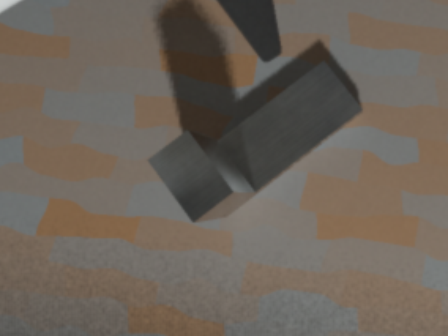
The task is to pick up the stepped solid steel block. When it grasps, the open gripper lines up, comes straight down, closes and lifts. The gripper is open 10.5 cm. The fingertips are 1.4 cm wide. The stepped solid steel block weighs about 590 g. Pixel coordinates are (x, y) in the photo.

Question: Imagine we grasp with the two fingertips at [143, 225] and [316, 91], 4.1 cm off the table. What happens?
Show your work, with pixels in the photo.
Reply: Way in: clear.
The fingers overlap it by 2.1 cm from their tips.
Width at the pads: 2.1 cm
Once gripped, the pads press on it head-on.
Weight: about 590 g
Center of mass: [241, 157], 1.7 cm horizontally from the middle of where it's gripped
The pads can hold that.
Answer: It's held firmly, and lifts cleanly.
